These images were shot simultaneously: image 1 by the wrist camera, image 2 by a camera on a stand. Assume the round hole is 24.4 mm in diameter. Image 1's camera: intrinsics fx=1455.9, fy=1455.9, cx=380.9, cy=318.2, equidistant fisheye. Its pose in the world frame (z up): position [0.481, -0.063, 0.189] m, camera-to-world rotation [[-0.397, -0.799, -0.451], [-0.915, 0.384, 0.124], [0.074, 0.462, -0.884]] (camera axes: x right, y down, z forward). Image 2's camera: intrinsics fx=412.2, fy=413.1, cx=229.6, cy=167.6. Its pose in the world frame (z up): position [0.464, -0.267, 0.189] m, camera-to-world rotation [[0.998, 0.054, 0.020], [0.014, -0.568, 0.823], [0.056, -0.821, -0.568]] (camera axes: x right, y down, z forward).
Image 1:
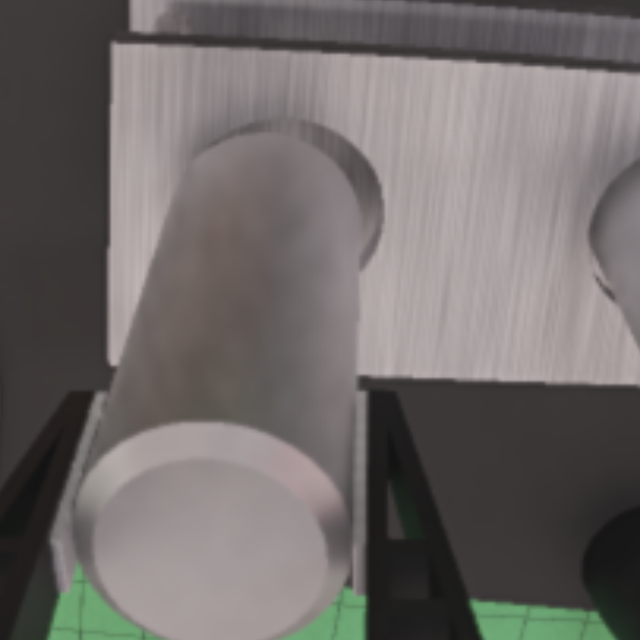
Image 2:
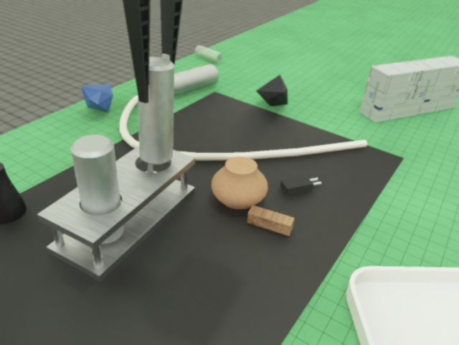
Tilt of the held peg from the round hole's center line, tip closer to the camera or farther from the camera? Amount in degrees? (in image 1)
0°
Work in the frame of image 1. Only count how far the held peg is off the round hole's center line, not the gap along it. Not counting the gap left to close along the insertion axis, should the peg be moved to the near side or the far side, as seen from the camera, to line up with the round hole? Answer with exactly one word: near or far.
far
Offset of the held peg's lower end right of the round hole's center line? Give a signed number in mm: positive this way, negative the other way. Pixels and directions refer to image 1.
-2.0
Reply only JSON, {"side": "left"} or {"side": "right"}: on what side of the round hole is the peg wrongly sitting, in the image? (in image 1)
{"side": "left"}
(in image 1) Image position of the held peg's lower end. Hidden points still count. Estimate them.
(265, 216)
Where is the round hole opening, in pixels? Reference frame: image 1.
(282, 215)
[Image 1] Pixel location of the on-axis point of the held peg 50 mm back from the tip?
(226, 448)
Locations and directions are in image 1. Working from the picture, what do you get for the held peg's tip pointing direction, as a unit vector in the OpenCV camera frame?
[0.00, -0.46, 0.89]
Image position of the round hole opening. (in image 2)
(153, 162)
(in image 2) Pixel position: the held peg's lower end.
(156, 157)
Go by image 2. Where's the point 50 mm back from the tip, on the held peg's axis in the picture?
(155, 86)
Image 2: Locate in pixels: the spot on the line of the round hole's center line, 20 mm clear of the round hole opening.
(151, 136)
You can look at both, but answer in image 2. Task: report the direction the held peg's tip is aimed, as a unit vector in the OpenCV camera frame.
[-0.09, 0.85, 0.51]
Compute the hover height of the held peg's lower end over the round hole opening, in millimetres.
3.2 mm
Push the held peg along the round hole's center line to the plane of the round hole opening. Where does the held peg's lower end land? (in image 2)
(156, 161)
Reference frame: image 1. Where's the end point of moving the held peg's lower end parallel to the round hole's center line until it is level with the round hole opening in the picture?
(265, 205)
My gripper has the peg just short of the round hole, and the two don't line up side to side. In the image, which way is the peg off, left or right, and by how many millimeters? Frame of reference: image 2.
Right, 2.2 mm
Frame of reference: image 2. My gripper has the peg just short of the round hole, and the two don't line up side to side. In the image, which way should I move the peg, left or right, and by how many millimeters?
Left, 2.2 mm
